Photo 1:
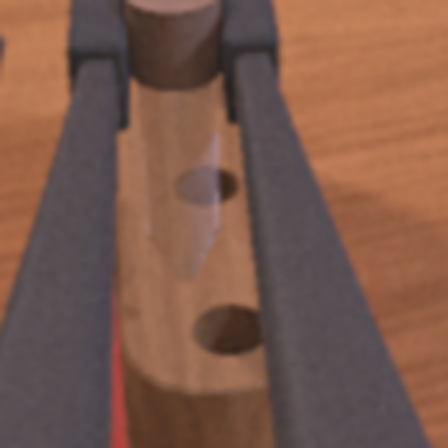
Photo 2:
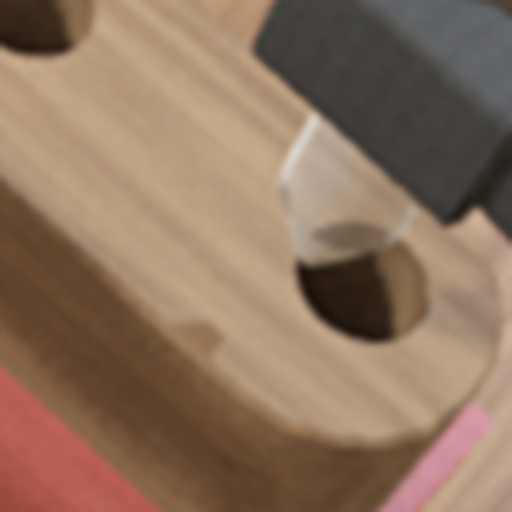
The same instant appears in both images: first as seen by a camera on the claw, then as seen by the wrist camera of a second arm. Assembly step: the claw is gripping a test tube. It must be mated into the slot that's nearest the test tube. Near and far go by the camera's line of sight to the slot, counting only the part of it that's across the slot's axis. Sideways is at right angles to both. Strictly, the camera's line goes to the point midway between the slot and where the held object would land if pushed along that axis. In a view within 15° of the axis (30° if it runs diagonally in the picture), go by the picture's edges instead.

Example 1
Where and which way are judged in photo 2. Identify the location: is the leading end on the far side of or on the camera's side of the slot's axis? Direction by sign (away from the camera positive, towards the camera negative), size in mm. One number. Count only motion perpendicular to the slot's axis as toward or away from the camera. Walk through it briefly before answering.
Photo 2: leading end at (310, 250), slot at (362, 281)
Photo 1: leading end at (185, 276), slot at (231, 329)
Let g be the gap along the axis, d the offset away from photo 2's camera, and s the offset to the right in photo 2
s ≈ -3.9 mm
In photo 2 it looks -0.2 mm out along the axis: 0.57 g + 0.82 d + 0.02 s = -0.2
In photo 1 it looks -5.4 mm across the axis (right is positive): 0.96 d + 0.28 s = -5.4
Solving: g = 6.2 mm, d = -4.5 mm
Answer: -4.5
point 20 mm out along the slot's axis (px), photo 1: (231, 193)
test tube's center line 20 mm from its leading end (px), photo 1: (178, 135)
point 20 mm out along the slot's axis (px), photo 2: (470, 124)
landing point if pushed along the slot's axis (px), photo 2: (281, 296)
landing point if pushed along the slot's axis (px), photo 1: (186, 317)
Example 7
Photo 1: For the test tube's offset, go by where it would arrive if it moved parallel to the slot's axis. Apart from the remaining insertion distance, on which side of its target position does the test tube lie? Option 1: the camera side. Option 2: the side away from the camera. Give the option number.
2
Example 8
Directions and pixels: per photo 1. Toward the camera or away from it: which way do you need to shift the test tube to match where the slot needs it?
Toward
